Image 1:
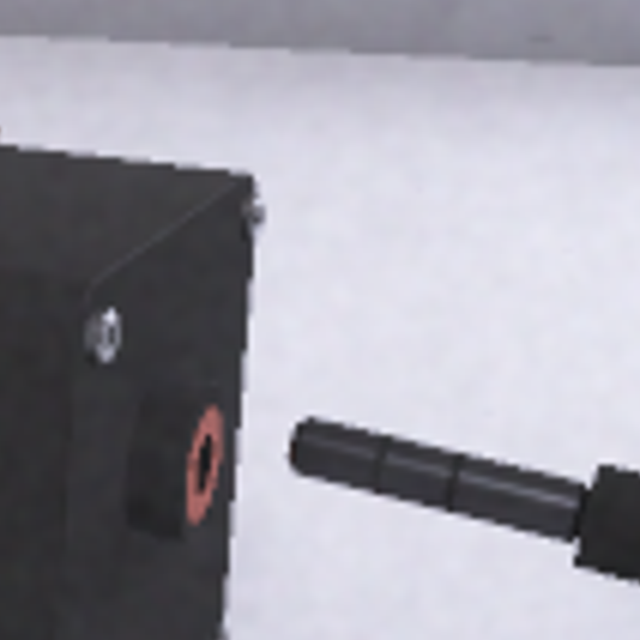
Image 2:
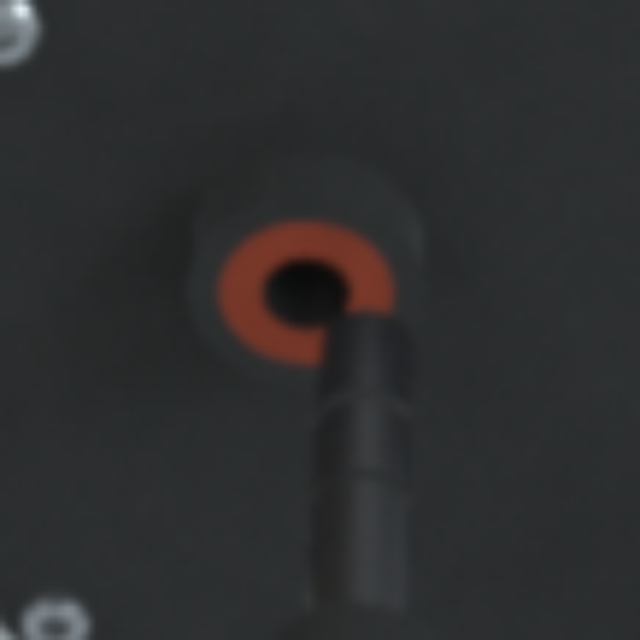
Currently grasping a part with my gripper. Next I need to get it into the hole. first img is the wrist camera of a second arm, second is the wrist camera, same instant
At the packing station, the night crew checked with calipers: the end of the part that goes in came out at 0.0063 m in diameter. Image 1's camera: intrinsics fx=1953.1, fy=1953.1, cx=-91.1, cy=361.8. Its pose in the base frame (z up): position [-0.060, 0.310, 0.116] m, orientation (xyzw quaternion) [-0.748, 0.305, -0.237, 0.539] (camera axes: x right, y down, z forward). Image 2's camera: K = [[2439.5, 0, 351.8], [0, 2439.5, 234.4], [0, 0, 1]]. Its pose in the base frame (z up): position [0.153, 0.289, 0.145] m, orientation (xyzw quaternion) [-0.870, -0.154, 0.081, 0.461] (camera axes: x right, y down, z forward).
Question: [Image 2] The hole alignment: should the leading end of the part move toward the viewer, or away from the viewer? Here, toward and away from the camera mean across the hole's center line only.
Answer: away

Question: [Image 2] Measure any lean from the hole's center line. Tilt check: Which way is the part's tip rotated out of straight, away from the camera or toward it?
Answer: The tip is rotated 4° toward the camera.
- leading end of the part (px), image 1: (294, 443)
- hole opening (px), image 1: (203, 464)
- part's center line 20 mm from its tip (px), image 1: (485, 490)
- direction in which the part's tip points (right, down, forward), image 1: [-0.89, -0.22, 0.39]
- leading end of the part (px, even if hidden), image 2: (366, 335)
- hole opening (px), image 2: (306, 293)
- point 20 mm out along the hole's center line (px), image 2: (301, 471)
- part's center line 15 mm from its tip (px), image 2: (361, 488)
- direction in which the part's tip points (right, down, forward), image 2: [0.03, -0.62, 0.79]
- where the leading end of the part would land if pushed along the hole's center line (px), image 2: (366, 265)
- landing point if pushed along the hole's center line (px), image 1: (216, 430)
